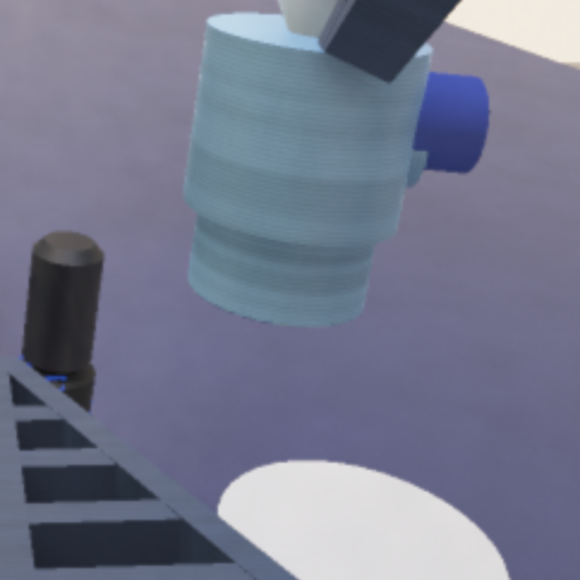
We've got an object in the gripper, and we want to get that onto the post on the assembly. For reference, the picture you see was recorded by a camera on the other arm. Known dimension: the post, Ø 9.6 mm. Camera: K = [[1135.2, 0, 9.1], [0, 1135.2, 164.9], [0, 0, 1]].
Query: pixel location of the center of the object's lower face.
[273, 291]
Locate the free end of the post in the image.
[69, 240]
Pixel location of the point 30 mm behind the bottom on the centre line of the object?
[314, 50]
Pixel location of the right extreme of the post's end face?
[94, 244]
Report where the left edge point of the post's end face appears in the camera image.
[44, 236]
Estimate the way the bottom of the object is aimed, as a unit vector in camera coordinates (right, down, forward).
[-0.09, 0.95, 0.29]
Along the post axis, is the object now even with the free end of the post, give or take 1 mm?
Yes
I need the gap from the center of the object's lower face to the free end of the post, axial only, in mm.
0.5 mm
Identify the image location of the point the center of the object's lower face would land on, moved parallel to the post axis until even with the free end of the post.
[273, 294]
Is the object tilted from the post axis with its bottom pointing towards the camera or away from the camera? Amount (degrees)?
Towards, 2°
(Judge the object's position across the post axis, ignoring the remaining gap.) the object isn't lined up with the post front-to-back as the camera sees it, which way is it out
forward, toward the camera
